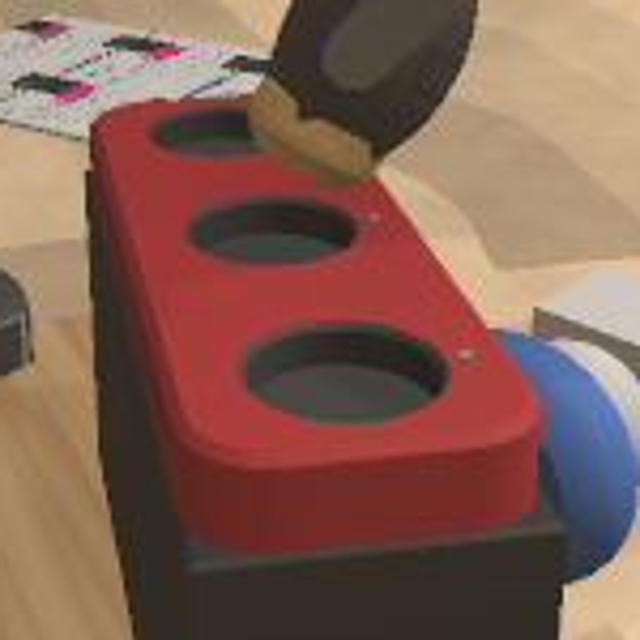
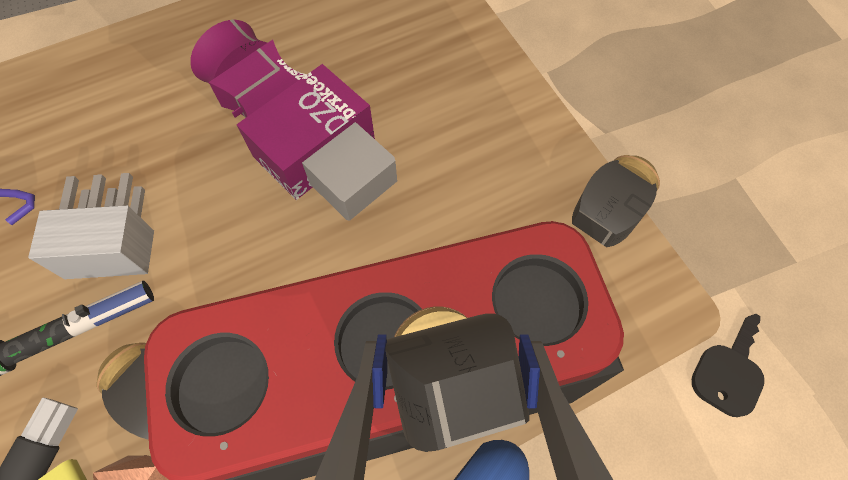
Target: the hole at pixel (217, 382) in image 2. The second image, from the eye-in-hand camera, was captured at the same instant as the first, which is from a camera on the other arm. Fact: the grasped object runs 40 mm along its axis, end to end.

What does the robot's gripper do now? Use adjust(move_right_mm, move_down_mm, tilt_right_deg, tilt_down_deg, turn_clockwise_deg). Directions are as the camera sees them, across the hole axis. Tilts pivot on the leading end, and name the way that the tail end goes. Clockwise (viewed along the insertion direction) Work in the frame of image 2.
adjust(-58.1, 8.3, -12, -29, 0)
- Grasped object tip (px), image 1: (297, 163)
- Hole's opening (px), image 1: (342, 368)
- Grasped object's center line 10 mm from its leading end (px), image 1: (328, 111)
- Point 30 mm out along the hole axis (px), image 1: (345, 154)
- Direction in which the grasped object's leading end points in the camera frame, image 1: [-0.48, 0.85, 0.19]
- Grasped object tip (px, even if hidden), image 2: (432, 347)
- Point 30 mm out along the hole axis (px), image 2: (171, 358)
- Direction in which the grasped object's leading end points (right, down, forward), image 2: [-0.20, -0.10, 0.97]
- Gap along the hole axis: 5.8 mm
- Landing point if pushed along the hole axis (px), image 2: (432, 352)
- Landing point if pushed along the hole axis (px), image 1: (297, 195)

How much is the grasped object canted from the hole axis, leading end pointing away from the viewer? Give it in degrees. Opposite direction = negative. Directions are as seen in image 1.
-13
